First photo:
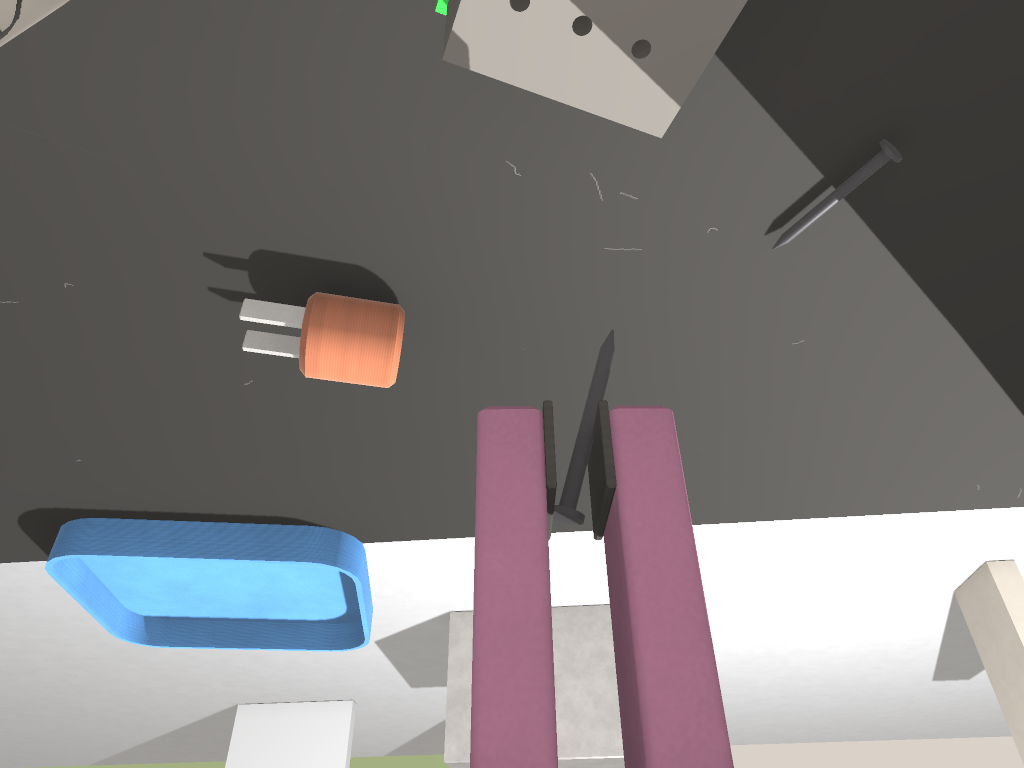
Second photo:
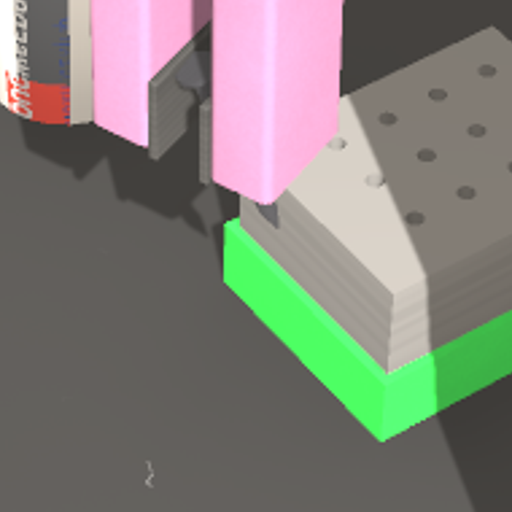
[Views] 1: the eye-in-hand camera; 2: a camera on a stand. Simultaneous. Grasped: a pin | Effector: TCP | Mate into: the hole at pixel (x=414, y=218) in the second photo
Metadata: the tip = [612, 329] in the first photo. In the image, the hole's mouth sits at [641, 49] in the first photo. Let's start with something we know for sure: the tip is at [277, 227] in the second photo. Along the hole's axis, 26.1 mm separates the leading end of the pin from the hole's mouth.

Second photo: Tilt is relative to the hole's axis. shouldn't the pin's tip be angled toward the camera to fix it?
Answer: yes
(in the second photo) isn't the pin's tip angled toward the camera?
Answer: no
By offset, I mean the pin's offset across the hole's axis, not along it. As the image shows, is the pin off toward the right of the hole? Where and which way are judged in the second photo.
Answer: No
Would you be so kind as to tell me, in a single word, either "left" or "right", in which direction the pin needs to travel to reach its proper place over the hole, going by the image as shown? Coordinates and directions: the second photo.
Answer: right
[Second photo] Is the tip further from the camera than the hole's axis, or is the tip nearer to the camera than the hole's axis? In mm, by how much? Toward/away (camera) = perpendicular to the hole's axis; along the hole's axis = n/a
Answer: nearer, 30.1 mm
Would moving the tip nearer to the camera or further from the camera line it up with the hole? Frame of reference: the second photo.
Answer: further
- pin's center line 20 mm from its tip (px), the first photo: [586, 434]
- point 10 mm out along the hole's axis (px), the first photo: [649, 83]
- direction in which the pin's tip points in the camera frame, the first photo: [0.27, -0.88, 0.39]
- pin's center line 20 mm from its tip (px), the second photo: [230, 136]
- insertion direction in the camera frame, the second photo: [-0.02, 0.72, 0.70]
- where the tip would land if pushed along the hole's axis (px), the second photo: [272, 351]
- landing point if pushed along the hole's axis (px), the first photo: [599, 230]
